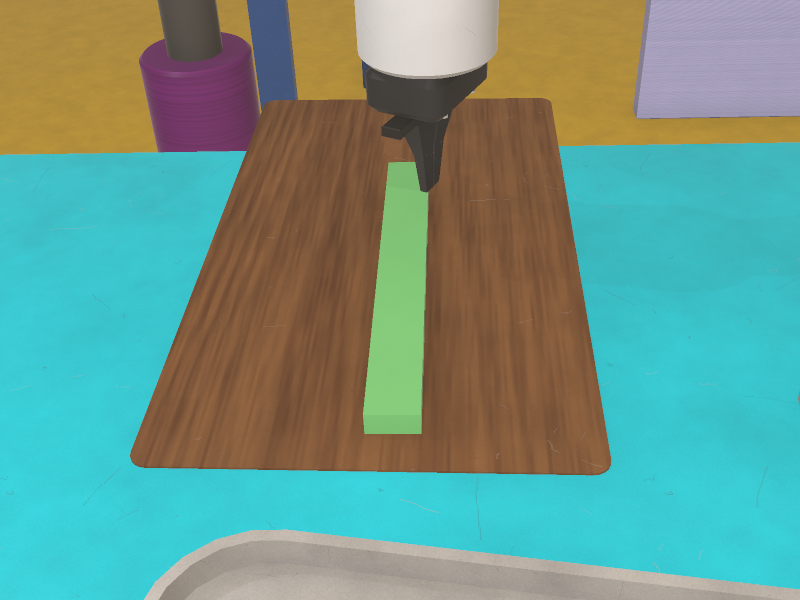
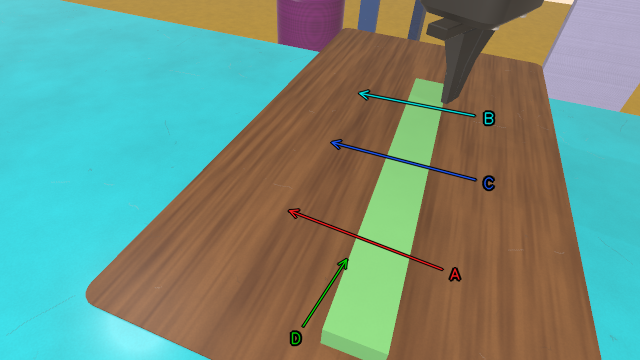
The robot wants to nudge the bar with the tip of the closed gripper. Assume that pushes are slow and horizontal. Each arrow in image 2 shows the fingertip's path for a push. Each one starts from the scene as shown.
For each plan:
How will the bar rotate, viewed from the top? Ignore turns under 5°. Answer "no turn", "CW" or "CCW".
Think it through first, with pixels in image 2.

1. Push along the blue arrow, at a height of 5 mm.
Center of mass: (405, 169)
Path: (475, 179) to (332, 142)
Looking along the push, its line passes 10 mm right of the center of mass.
Pushing on the right turns it counterclockwise.
Answer: CCW

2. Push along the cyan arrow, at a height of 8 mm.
Center of mass: (405, 169)
Path: (474, 115) to (359, 93)
Looking along the push, its line passes 82 mm right of the center of mass.
Pushing on the right turns it counterclockwise.
Answer: CCW
